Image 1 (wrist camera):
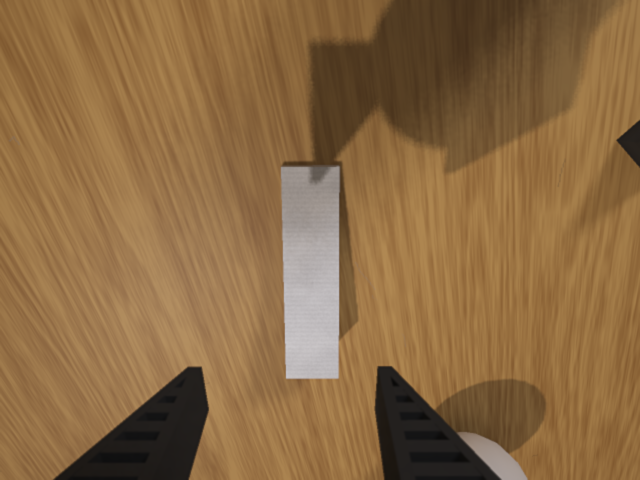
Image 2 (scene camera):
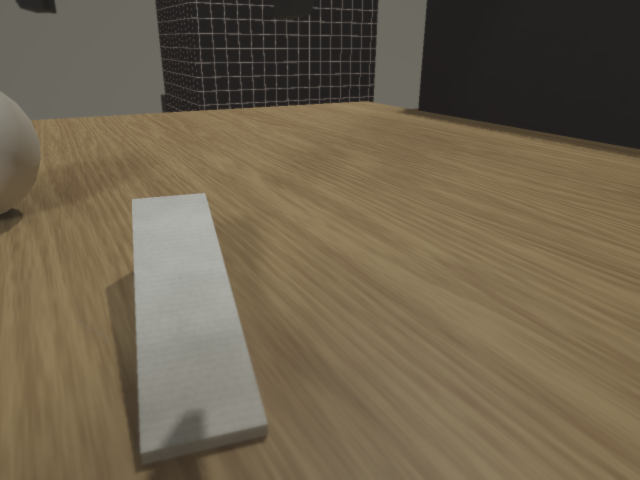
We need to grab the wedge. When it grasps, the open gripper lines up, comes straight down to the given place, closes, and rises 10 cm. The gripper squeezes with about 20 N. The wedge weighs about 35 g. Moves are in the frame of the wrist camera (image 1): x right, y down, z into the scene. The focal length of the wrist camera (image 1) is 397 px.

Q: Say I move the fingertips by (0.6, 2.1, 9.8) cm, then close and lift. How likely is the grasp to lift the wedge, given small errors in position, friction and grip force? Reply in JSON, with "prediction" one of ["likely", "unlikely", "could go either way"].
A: {"prediction": "could go either way"}
